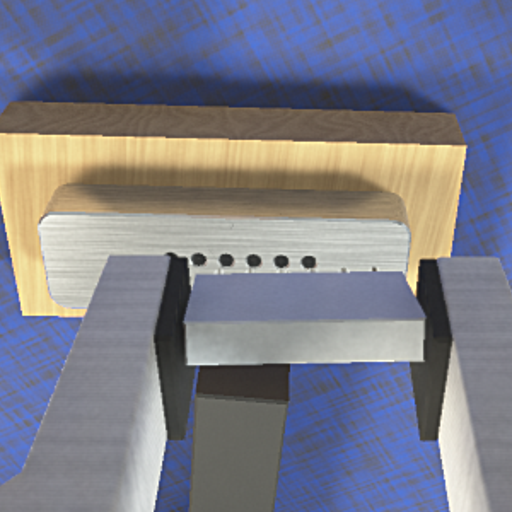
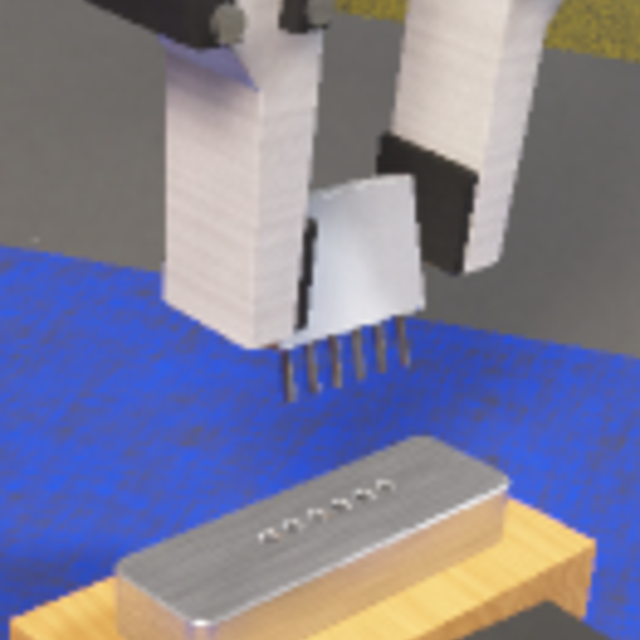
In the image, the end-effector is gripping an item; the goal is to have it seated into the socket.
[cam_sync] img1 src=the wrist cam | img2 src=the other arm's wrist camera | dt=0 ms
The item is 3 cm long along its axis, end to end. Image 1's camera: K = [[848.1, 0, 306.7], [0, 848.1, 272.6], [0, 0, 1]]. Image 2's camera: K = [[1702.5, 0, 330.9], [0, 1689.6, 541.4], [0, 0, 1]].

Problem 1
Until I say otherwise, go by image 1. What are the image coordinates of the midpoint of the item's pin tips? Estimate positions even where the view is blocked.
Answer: x=297, y=273

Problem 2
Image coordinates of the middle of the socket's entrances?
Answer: x=239, y=261

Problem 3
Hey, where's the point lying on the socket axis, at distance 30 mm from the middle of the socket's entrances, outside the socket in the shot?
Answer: x=227, y=367

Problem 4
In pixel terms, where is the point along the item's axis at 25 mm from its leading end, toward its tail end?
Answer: x=304, y=329

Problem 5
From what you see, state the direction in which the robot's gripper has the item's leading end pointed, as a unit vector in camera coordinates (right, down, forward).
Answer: [-0.05, -0.30, 0.95]

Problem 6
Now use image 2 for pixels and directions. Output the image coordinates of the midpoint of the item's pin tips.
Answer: x=348, y=382

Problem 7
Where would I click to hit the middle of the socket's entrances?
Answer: x=330, y=510

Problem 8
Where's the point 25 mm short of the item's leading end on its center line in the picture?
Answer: x=330, y=223

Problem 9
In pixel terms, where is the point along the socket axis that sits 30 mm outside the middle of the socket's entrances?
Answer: x=342, y=334

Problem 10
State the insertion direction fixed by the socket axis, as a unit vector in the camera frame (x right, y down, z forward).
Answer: [-0.06, 0.85, 0.52]

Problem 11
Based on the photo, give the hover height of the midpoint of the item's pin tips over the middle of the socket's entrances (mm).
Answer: 15.8 mm

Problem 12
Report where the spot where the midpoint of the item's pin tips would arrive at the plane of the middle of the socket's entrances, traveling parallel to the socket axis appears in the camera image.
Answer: x=341, y=470

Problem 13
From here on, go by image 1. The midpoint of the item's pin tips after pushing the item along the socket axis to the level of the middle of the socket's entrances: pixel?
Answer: x=298, y=224

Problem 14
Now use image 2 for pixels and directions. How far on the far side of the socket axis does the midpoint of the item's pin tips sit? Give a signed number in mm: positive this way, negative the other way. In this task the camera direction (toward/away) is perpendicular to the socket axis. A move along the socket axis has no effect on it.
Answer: 13.3

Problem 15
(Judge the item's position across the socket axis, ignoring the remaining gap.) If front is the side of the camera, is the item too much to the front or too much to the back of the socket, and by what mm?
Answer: Too much to the back, 13.3 mm.

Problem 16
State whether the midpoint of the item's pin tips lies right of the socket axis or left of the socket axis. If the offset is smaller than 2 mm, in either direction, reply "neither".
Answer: neither

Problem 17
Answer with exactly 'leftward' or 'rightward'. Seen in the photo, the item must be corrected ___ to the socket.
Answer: leftward

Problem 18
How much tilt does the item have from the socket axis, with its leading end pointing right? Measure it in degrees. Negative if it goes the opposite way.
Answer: 10

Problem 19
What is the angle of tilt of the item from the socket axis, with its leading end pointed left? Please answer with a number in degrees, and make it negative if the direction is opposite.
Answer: -10

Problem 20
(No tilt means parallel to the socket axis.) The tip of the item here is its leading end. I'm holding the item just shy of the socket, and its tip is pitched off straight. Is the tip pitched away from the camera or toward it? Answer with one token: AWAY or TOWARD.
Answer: TOWARD

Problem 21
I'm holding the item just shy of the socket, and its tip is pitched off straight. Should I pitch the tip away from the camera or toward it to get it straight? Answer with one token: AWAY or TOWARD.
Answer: AWAY

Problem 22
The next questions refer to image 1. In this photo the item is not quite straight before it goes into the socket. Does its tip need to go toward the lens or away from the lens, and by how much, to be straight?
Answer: Toward the lens, 17°

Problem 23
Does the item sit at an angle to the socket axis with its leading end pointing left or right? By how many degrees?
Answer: Left, 1°
